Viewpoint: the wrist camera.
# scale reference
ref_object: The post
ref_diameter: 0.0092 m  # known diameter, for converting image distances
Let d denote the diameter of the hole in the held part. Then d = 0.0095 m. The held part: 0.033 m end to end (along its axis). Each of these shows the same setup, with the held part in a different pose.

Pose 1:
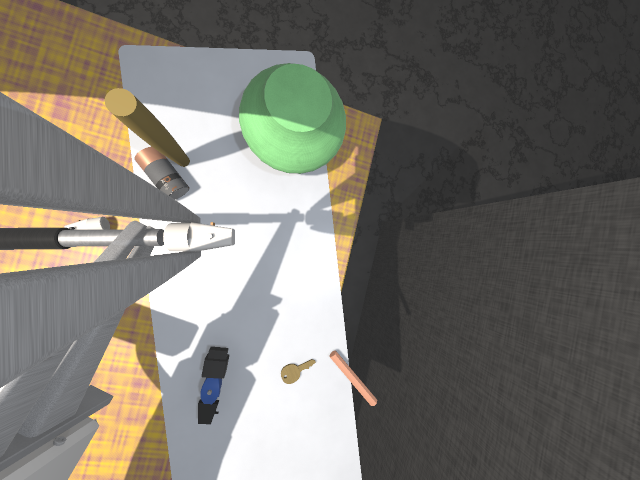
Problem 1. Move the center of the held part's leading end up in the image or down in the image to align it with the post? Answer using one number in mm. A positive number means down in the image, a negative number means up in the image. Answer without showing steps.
0
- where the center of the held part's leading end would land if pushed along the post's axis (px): (161,237)
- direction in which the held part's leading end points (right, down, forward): [-1.00, 0.01, -0.03]

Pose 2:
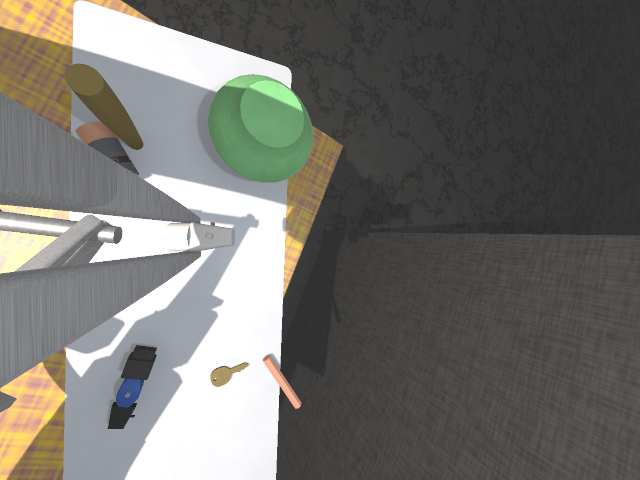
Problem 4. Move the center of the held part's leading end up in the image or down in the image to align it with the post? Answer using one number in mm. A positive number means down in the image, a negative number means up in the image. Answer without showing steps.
2
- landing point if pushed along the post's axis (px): (116,230)
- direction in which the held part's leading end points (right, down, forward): [-1.00, 0.01, -0.03]

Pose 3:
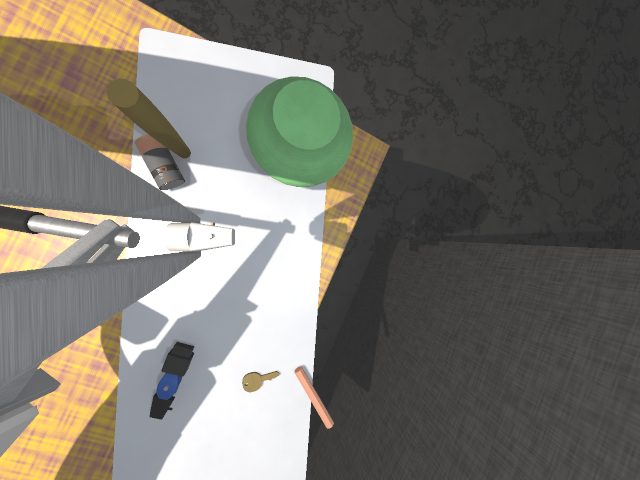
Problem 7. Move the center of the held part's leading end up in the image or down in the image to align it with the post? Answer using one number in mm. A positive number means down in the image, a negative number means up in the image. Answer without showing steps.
5
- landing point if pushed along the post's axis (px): (137,231)
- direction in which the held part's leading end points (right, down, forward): [-1.00, 0.01, -0.03]
